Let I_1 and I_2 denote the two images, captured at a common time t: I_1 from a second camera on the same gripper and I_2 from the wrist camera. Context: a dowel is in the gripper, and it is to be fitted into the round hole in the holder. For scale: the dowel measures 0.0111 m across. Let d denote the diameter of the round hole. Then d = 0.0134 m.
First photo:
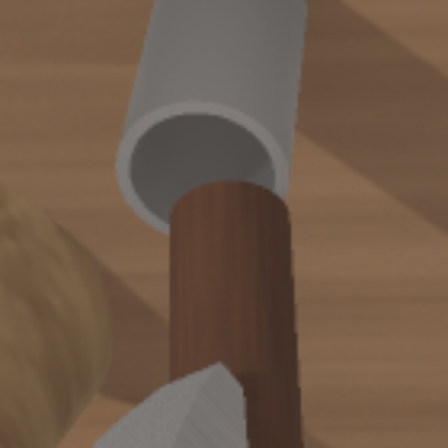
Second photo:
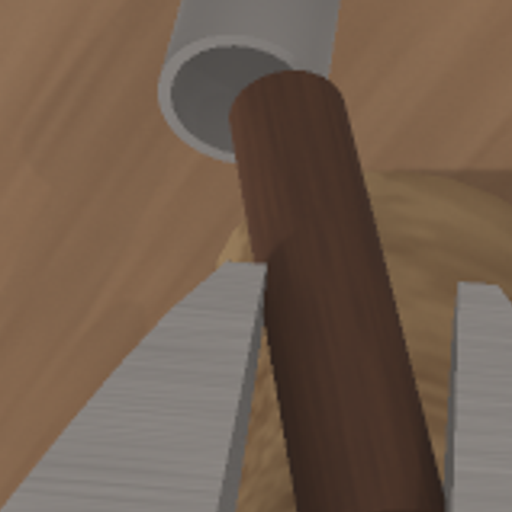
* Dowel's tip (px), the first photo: (230, 220)
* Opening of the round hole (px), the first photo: (202, 175)
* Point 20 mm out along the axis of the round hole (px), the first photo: (177, 316)
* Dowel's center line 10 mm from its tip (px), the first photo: (232, 307)
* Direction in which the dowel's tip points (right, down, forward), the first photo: [-0.08, -0.83, 0.56]
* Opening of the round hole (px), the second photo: (240, 101)
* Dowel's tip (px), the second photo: (287, 115)
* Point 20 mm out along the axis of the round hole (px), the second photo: (210, 244)
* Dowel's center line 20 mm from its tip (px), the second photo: (319, 266)
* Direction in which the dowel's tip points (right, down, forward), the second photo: [-0.22, -0.70, 0.68]
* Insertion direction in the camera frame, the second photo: [0.02, -0.68, 0.74]
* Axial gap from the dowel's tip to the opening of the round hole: 0.15 cm
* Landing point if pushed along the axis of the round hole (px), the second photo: (289, 105)
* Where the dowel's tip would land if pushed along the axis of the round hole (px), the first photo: (231, 210)
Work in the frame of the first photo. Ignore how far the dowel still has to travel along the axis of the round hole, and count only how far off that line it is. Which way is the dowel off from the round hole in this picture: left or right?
right
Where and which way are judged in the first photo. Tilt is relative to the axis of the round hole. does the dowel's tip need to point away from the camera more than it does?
yes
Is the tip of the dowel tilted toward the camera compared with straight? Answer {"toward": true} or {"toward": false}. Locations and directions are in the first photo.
{"toward": true}
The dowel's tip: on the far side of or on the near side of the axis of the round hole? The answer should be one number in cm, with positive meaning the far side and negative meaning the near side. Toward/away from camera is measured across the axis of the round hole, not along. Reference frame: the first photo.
0.34
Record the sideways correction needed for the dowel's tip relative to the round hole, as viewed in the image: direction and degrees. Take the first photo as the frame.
Right, 8°
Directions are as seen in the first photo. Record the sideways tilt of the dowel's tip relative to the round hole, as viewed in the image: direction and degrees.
Left, 8°
